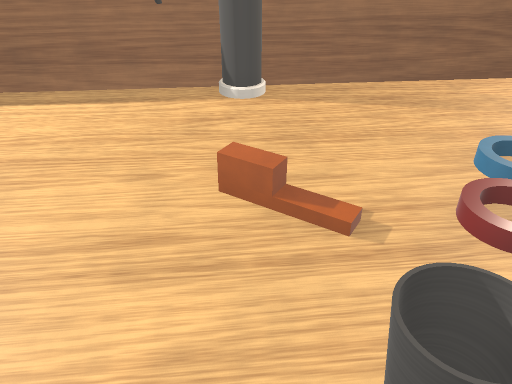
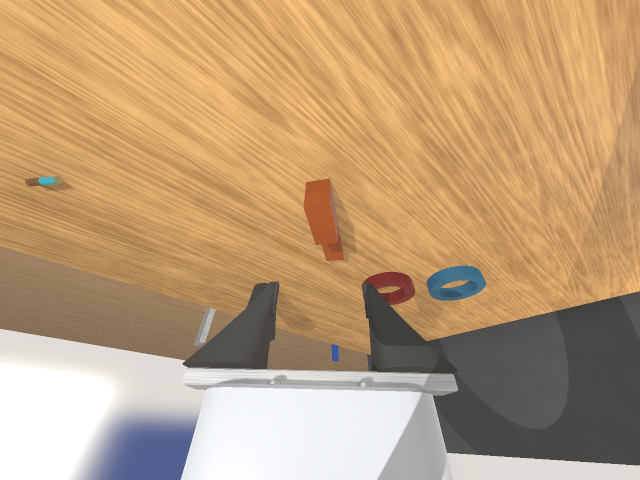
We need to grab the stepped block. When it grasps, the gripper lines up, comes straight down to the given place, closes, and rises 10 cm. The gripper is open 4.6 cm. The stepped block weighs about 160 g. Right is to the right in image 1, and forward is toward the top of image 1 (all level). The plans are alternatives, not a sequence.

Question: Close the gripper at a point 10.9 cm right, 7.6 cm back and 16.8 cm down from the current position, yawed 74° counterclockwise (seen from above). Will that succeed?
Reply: No

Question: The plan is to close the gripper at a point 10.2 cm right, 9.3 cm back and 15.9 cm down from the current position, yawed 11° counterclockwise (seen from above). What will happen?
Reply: It's held firmly, and lifts cleanly.

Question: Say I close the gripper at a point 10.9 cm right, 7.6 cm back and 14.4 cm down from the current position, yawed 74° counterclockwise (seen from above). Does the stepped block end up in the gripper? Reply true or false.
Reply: false
